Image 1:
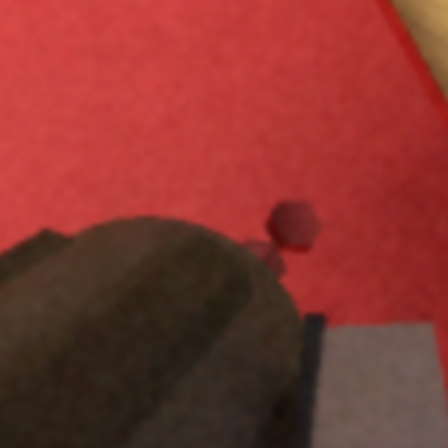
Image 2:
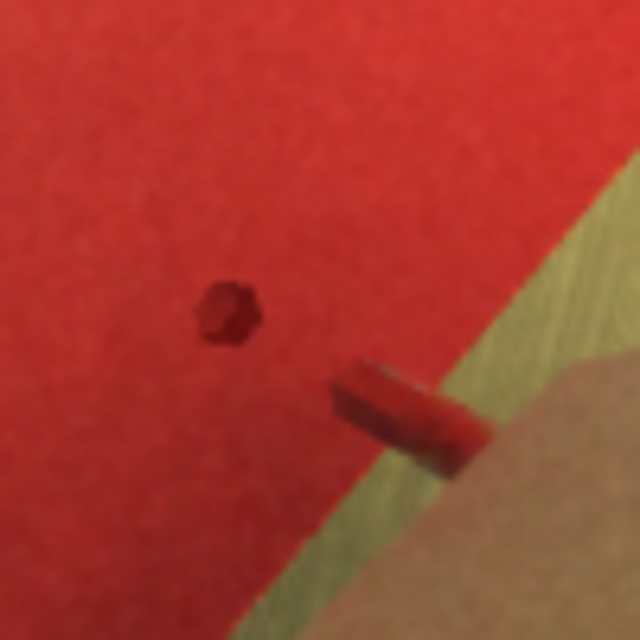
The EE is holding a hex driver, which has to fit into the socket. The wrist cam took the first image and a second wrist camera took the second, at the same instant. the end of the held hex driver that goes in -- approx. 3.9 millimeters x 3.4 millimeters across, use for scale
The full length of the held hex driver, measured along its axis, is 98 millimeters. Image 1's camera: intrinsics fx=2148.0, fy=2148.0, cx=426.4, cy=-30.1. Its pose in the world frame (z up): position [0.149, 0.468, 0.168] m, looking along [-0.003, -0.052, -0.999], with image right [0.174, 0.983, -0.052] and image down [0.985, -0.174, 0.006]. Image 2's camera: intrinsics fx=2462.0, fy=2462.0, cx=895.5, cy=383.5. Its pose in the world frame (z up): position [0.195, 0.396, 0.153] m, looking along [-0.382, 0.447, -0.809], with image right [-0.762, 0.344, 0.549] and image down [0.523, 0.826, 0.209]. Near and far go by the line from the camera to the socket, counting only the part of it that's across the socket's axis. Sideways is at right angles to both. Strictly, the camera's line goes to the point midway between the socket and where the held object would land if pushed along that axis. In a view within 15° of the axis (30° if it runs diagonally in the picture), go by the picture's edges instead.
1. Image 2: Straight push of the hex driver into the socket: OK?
Not yet. Roll the hex driver 8° counterclockwise, as seen from its rear end. Then slide it straight in.
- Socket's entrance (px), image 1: [293, 226]
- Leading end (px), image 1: [258, 265]
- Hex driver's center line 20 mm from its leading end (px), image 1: [212, 315]
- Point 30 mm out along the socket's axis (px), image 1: [237, 286]
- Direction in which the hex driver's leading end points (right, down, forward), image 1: [0.05, -0.01, 1.00]
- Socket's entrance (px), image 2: [228, 314]
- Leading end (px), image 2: [359, 389]
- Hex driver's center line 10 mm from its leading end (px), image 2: [431, 429]
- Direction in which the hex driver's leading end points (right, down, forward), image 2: [-0.55, -0.21, 0.81]
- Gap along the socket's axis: 21 mm
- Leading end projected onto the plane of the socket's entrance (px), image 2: [230, 316]
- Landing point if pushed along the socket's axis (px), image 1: [295, 225]
